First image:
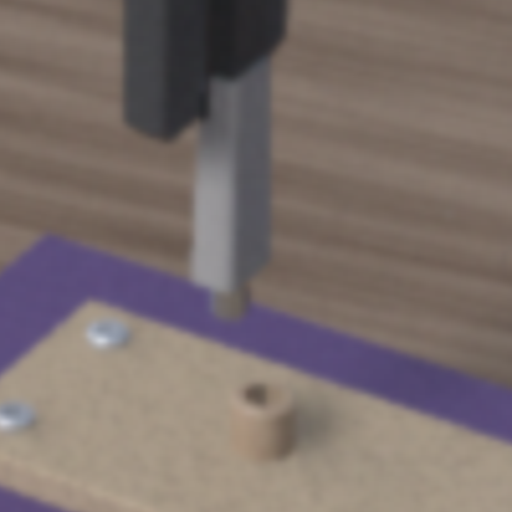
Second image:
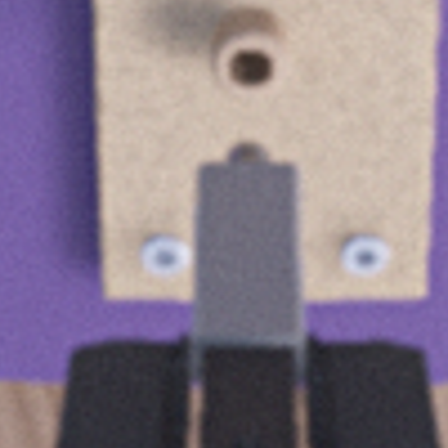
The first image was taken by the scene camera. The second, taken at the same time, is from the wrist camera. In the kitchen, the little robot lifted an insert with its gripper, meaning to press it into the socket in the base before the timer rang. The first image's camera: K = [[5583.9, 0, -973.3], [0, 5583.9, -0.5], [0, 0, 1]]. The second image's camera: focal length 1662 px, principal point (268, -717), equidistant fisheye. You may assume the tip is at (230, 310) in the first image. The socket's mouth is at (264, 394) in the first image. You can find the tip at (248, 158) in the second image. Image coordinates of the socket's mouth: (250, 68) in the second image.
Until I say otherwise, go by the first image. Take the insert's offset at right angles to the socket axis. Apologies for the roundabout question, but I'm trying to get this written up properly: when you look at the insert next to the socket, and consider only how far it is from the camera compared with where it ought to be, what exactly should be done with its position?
Move it closer to the camera
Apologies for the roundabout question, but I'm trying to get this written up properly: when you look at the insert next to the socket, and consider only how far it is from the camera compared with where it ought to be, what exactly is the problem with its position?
It's too far from the camera
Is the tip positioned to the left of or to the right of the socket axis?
Left
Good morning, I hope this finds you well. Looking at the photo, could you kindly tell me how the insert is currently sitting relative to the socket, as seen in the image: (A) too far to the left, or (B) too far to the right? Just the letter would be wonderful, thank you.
A
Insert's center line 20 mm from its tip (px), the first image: (234, 130)
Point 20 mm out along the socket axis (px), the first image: (268, 217)
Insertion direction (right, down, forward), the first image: [0.09, 0.87, 0.49]
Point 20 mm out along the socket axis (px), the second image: (250, 192)
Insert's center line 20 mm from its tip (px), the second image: (248, 300)
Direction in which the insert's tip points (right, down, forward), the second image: [-0.01, 0.02, 1.00]
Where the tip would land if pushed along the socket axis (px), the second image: (248, 110)
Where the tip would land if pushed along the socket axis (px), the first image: (228, 381)
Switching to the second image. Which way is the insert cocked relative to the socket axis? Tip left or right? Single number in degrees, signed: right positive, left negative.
0
